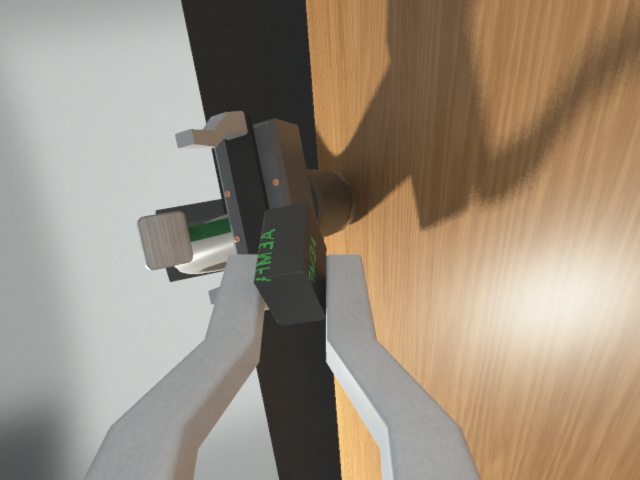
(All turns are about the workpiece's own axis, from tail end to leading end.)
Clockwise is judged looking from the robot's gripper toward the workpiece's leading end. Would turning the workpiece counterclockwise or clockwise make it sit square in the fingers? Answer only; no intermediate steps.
Clockwise
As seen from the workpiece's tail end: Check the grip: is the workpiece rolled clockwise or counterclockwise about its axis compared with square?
Counterclockwise
